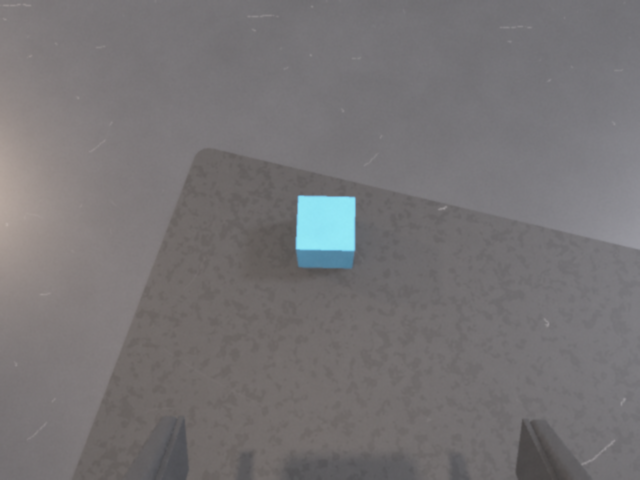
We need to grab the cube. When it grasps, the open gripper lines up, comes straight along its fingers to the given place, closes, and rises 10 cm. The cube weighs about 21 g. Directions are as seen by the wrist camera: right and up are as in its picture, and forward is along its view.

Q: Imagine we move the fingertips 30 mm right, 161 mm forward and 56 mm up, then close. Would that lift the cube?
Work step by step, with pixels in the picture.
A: Open fingertips: [310, 233] and [475, 234]
Their height above the table: 13 mm
Way in: a finger hits the cube at [309, 249].
Answer: No
